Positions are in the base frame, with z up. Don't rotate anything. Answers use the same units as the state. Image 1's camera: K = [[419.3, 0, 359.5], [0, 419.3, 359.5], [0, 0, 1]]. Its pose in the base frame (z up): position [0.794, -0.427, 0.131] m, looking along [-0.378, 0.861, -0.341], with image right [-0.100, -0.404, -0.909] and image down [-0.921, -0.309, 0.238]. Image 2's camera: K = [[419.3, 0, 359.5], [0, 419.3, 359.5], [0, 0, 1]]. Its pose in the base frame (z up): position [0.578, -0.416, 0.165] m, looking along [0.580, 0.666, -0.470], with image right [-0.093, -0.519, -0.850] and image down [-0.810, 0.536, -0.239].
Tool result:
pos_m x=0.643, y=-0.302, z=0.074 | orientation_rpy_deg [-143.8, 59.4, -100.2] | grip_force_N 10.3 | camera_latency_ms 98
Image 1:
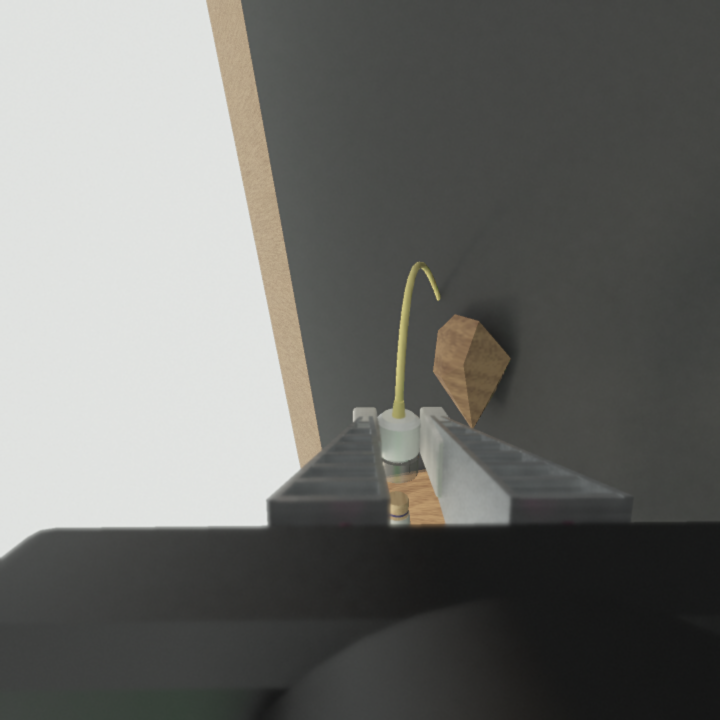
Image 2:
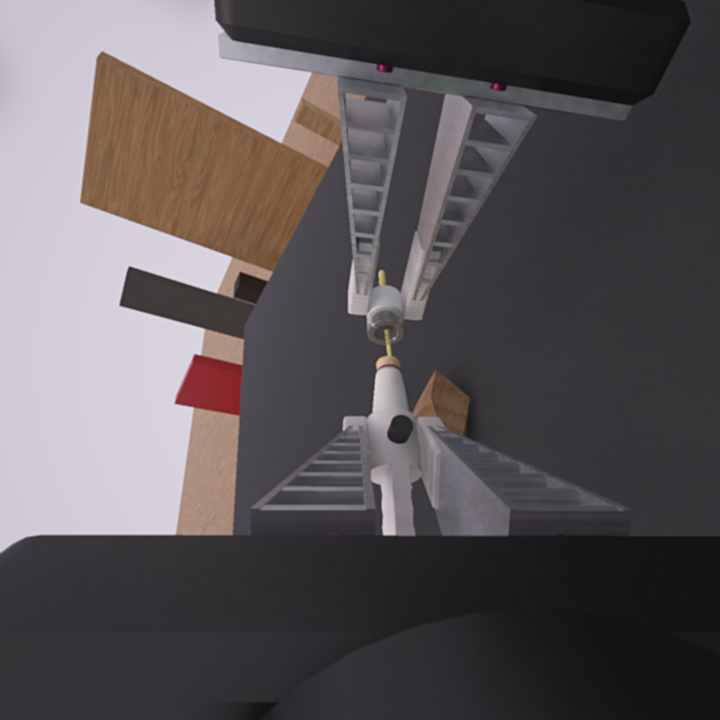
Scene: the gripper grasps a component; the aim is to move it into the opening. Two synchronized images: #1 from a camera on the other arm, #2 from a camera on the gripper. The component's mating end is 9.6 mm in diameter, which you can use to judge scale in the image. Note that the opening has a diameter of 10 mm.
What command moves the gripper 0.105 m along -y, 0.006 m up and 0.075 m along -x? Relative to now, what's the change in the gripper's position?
x=-0.075, y=-0.105, z=0.006
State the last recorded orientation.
[-143.8, 59.4, -100.2]
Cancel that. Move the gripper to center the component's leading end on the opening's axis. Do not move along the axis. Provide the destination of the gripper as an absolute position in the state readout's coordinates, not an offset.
x=0.643, y=-0.304, z=0.076
